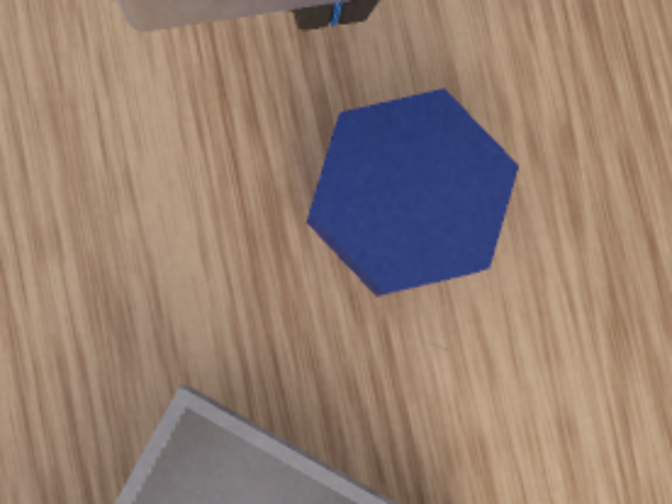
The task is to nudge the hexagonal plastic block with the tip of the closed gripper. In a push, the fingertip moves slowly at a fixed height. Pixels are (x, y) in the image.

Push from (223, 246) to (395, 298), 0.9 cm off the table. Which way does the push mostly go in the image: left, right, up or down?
right

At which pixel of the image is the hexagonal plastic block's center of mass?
(409, 194)

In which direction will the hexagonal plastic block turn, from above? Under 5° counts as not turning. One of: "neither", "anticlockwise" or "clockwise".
anticlockwise
